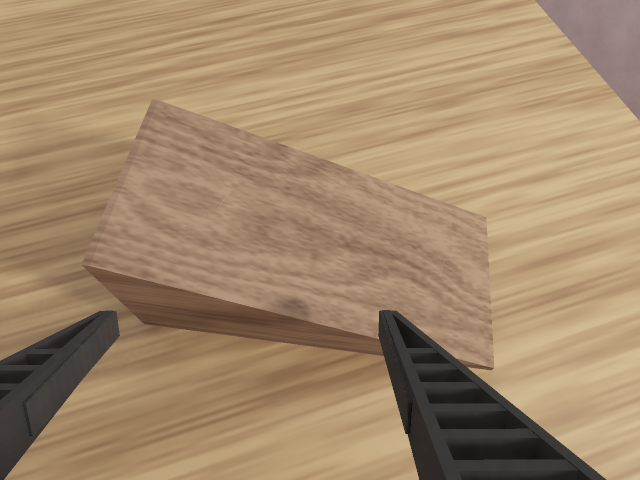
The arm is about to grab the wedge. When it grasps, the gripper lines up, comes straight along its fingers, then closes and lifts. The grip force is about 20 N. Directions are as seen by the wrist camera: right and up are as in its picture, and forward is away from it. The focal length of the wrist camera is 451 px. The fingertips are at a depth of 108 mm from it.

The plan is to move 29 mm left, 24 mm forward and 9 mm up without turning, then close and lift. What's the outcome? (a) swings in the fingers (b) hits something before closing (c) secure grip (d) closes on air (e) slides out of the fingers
b

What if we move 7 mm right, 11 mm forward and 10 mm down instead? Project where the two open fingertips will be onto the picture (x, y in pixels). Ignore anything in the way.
(162, 353) and (398, 352)

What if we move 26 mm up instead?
(120, 214) and (380, 215)
